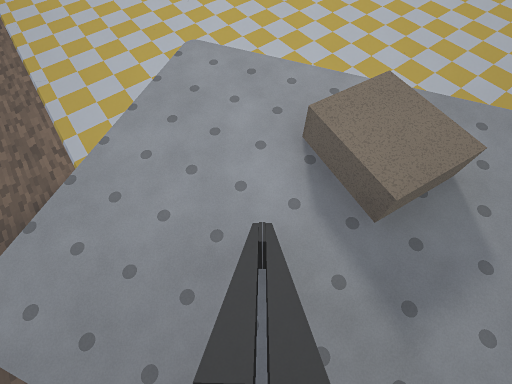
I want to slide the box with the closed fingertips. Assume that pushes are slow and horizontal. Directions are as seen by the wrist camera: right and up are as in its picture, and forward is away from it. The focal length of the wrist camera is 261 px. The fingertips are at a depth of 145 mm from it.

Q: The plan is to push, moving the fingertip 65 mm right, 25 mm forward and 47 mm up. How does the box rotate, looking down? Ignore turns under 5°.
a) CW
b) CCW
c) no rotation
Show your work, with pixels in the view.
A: The push goes from [262, 234] to [360, 155].
In the view, it goes mostly right.
The center of mass is at [382, 141]. Projected to the push's height, it's at [379, 146].
The push's line passes through the center of mass.
Pushing right, through the center of mass, slides it with almost no turn.
Answer: c
